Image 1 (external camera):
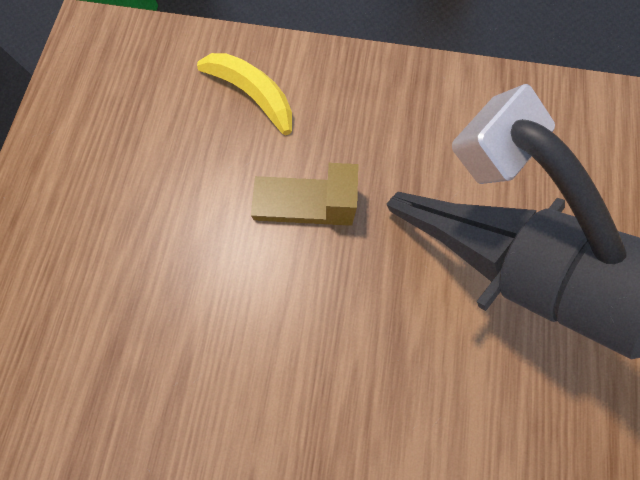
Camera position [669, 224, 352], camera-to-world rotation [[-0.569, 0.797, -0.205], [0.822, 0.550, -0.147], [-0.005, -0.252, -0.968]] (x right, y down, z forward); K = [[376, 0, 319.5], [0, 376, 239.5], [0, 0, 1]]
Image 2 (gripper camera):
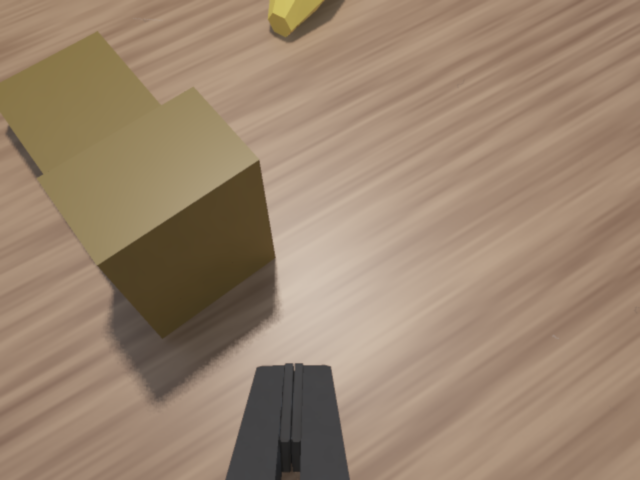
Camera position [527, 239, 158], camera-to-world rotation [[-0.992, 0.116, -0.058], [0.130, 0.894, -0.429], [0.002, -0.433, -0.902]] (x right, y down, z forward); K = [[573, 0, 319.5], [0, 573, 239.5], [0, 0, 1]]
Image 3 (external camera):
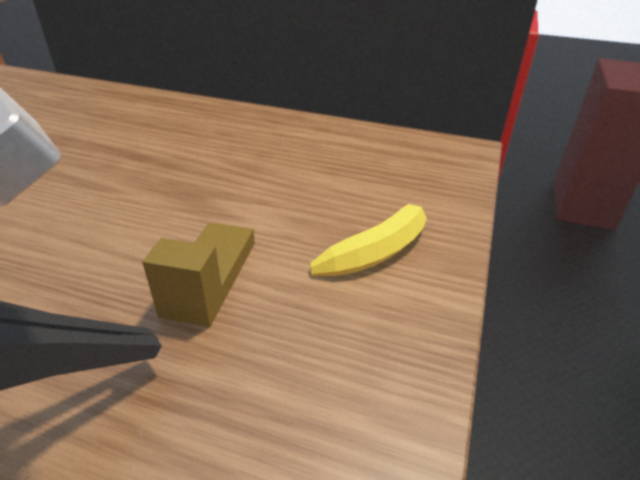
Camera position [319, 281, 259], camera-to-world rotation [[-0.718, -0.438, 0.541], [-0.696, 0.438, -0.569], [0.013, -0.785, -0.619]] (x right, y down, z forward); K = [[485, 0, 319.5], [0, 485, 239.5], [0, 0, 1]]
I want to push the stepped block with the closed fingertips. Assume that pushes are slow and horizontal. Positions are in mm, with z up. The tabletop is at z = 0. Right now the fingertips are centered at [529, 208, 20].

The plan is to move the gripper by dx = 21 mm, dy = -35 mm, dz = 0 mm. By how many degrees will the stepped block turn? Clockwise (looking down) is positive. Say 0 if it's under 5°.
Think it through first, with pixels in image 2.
The push goes from [294, 377] to [200, 256].
In image 2, it goes mostly up.
The center of mass is at [141, 184].
The push's line passes through the center of mass.
Pushing up, through the center of mass, slides it with almost no turn.
Answer: 0
